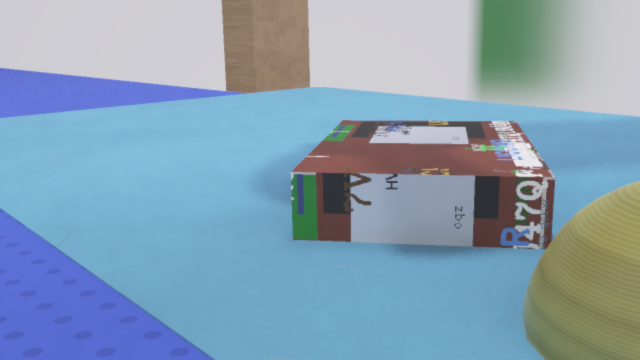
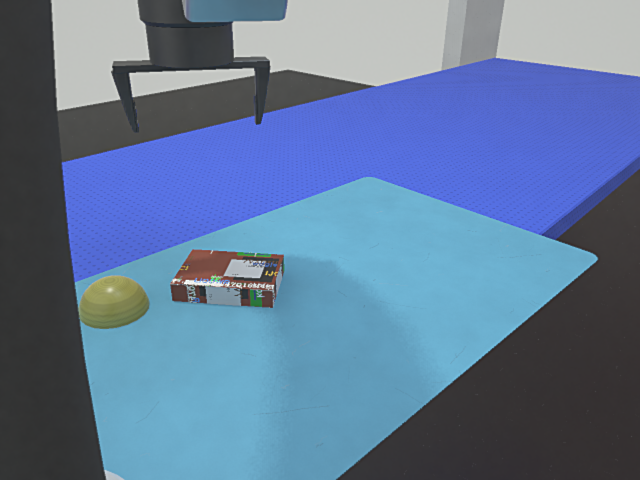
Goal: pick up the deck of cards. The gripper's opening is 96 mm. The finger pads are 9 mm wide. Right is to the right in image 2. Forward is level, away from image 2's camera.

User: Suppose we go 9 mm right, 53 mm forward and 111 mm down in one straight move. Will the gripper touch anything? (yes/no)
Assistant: no
